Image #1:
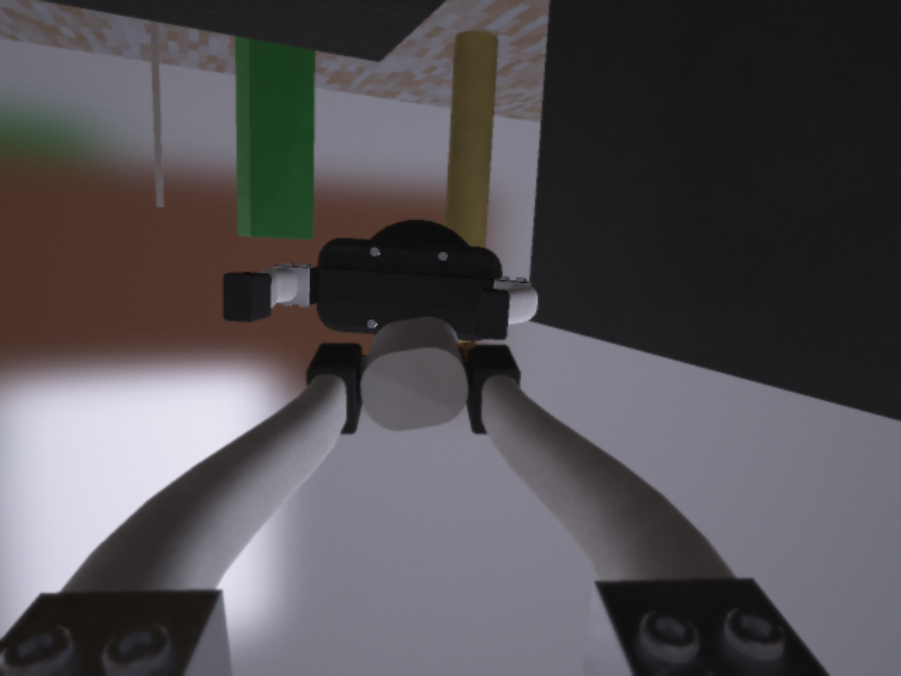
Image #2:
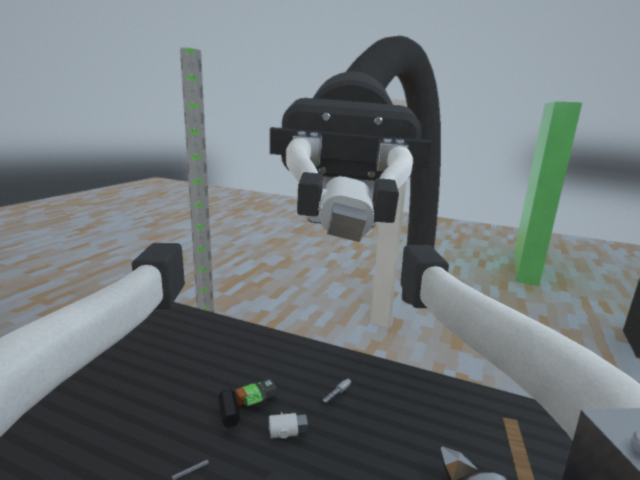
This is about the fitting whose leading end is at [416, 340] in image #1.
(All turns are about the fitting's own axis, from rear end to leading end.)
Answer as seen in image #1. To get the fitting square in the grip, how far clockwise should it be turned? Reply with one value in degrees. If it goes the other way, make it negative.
10
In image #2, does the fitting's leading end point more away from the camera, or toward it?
toward
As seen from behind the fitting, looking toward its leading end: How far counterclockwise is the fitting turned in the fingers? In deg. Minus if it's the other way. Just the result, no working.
10
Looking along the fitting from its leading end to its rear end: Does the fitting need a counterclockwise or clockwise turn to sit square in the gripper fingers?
counterclockwise
